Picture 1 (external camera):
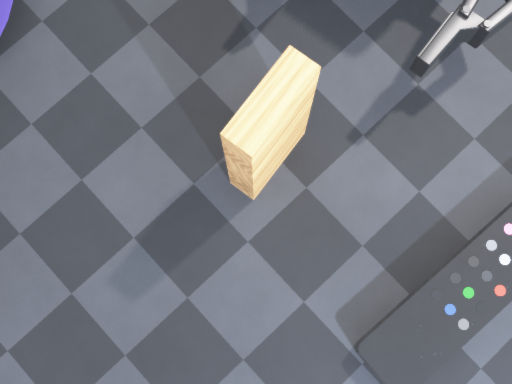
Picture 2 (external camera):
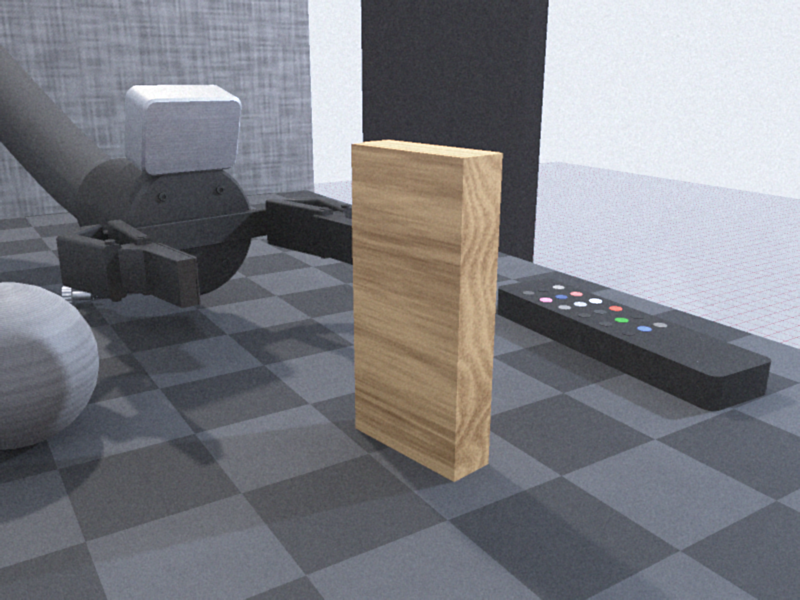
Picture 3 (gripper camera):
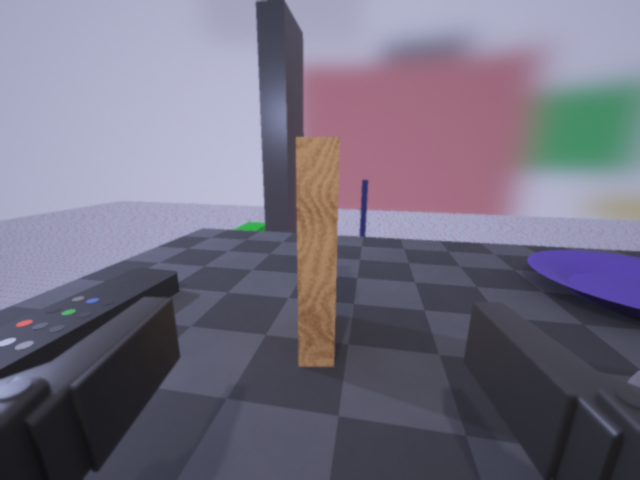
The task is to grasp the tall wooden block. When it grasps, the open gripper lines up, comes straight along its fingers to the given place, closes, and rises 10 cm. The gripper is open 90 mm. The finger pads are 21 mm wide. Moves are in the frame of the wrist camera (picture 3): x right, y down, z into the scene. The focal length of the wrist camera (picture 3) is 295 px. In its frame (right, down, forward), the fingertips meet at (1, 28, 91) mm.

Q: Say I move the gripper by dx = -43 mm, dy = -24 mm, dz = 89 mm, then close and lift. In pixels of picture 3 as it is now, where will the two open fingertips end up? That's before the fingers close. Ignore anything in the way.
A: (178, 245) and (324, 247)

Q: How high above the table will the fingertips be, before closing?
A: 60 mm

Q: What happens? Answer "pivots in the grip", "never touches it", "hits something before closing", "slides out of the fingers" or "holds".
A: hits something before closing
